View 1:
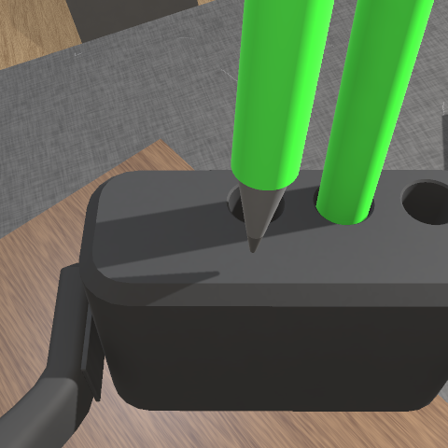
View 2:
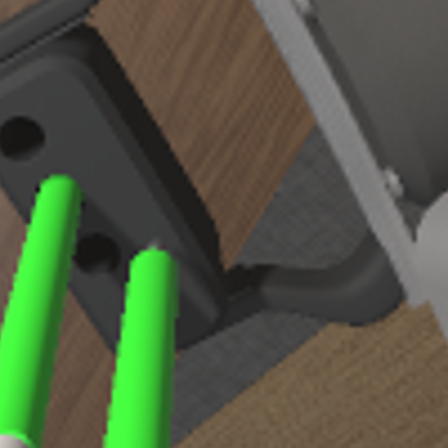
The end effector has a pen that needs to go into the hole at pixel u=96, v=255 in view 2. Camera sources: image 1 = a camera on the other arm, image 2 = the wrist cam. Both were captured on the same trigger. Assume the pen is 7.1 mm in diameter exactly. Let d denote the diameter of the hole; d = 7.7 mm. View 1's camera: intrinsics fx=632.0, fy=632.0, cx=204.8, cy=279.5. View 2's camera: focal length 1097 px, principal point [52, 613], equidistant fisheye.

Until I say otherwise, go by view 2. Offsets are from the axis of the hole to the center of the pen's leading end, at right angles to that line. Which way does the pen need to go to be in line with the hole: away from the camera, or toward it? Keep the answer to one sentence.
It needs to go away from the camera.
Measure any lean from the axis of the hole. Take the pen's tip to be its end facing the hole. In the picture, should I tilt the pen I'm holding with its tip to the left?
Yes
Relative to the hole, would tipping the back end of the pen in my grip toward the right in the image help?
Yes
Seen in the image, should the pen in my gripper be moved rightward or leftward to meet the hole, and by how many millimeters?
Leftward, 9.7 mm
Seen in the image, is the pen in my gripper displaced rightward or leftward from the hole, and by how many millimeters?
Rightward, 9.7 mm
